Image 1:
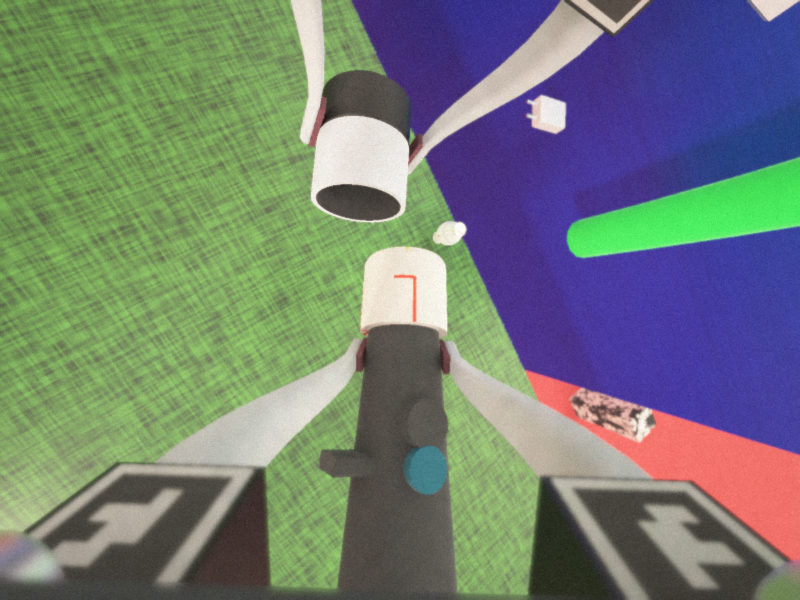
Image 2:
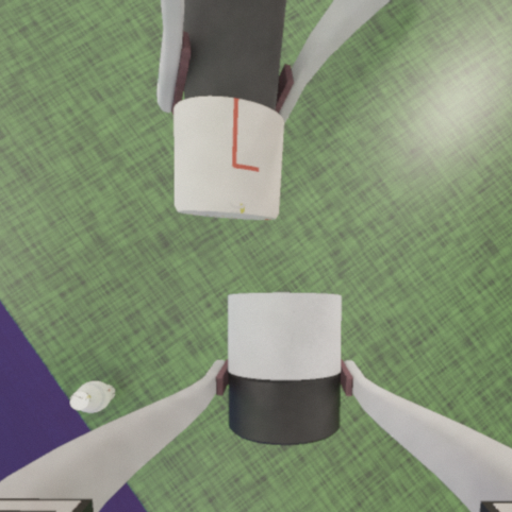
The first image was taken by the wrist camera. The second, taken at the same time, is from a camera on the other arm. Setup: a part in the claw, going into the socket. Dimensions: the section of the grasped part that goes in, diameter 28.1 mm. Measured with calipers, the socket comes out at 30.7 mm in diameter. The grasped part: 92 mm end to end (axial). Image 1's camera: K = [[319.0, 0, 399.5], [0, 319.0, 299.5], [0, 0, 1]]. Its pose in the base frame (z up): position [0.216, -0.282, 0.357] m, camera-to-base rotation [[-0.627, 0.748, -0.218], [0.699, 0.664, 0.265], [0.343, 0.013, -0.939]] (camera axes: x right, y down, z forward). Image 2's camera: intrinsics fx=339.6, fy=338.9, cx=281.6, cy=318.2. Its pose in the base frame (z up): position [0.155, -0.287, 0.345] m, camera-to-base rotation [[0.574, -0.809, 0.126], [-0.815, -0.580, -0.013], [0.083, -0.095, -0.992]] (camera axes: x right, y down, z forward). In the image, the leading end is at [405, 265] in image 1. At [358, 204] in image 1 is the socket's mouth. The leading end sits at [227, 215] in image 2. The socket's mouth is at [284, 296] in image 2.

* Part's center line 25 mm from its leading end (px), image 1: [403, 335]
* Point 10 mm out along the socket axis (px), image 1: [356, 231]
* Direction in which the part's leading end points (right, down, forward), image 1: [0.03, -0.94, 0.34]
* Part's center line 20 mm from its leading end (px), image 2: [229, 137]
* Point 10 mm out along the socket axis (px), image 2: [284, 263]
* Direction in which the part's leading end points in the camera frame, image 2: [-0.06, 0.97, 0.23]
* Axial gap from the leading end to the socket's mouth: 21.9 mm
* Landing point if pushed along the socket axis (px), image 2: [227, 294]
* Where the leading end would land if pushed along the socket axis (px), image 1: [409, 206]
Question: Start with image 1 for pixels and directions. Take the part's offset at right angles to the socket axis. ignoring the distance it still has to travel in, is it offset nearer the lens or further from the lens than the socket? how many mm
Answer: nearer the lens, 2.9 mm
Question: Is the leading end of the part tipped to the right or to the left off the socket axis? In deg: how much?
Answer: 1 degree left
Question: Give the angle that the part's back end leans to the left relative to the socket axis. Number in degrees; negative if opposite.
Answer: -1
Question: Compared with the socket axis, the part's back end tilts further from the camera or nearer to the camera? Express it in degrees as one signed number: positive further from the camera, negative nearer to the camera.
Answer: -13
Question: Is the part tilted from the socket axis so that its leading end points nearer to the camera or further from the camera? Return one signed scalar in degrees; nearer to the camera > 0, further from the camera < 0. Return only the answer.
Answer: -13
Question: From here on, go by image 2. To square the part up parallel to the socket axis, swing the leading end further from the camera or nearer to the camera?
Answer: Nearer
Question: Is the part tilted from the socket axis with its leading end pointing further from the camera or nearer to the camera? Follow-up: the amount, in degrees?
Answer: 12 degrees further
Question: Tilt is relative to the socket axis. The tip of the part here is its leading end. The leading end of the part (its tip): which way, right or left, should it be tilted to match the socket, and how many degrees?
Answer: Right, 3°
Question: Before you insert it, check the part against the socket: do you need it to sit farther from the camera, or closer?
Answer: Farther
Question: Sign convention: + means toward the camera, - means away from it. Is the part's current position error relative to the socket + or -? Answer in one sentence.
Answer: The error is +.
